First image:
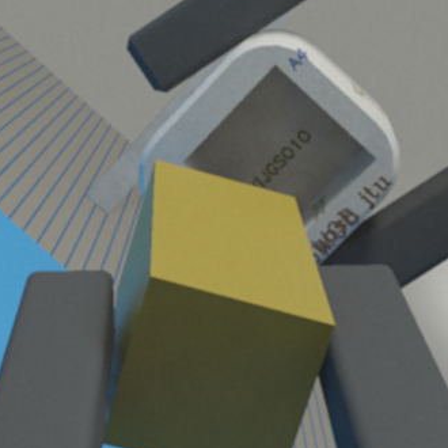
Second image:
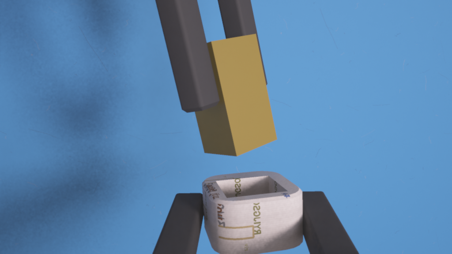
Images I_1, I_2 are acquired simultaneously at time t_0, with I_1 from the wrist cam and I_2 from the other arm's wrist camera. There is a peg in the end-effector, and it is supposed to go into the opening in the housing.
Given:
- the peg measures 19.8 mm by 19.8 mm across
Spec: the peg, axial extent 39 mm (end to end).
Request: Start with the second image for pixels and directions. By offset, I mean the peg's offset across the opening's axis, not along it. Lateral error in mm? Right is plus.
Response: -2.8 mm

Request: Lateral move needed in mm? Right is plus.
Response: 2.8 mm

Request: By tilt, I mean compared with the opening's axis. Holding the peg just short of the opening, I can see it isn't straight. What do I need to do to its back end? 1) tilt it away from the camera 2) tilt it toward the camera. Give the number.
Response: 1

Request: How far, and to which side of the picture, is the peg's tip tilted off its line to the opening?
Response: 10° to the right

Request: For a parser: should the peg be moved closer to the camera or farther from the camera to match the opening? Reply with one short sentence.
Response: It should be moved closer to the camera.
